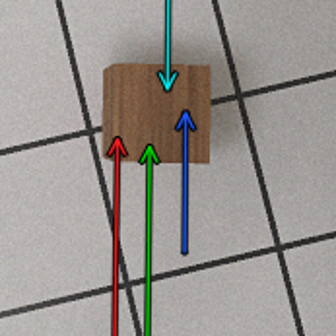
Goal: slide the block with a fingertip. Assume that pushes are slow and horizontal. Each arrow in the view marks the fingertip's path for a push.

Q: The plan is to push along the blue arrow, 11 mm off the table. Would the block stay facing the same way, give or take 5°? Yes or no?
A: No
